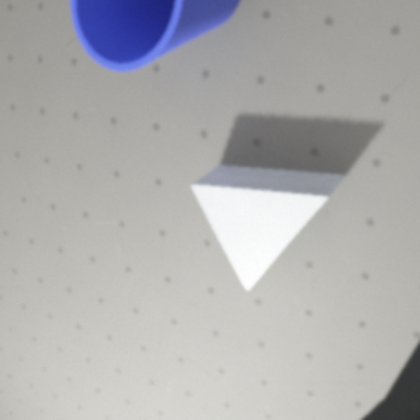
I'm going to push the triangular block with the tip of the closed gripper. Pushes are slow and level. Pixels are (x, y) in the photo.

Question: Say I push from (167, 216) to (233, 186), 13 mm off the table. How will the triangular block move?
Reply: It slides, and turns clockwise by about 25° (seen from above).
